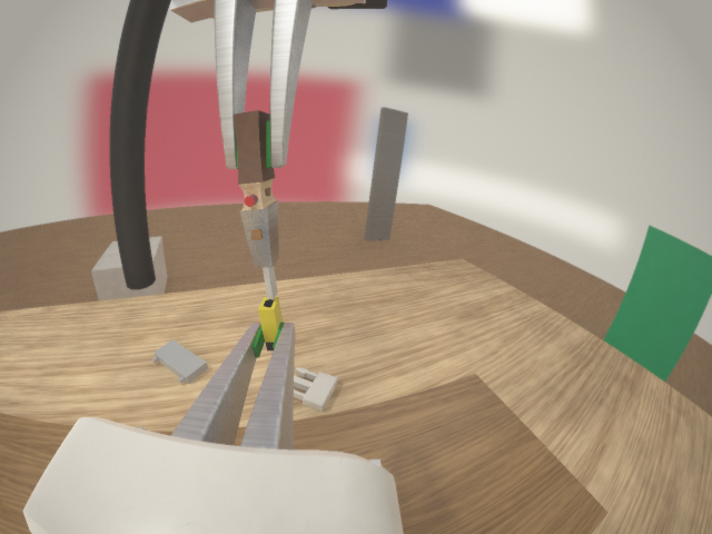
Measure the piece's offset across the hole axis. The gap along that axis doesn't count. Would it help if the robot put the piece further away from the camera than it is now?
No

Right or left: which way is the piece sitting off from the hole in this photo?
right

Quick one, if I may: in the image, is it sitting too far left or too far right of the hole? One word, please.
right
